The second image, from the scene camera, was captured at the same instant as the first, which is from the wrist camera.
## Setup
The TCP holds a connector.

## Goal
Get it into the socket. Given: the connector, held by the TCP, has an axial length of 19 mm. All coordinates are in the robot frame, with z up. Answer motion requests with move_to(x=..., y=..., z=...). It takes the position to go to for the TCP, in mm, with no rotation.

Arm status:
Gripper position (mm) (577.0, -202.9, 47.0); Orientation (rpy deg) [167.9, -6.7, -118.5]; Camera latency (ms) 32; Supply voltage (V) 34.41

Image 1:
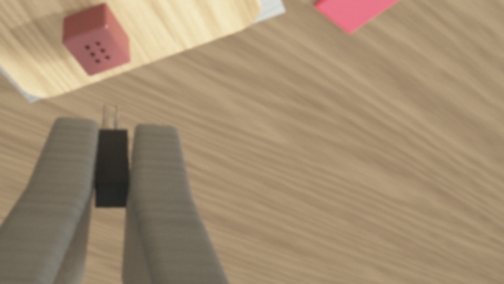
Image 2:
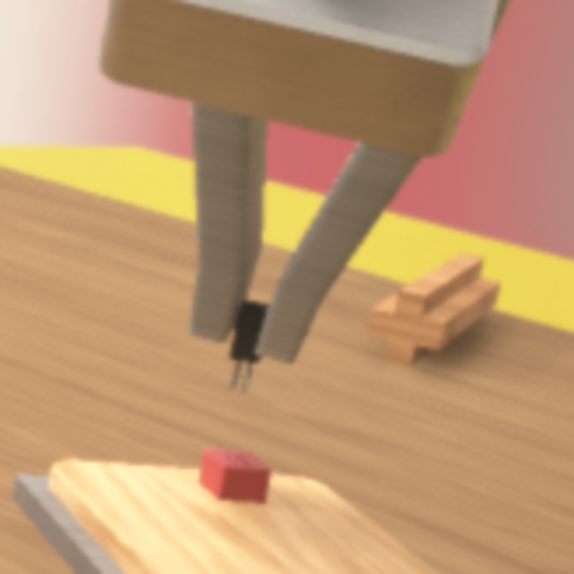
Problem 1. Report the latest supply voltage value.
34.41 V
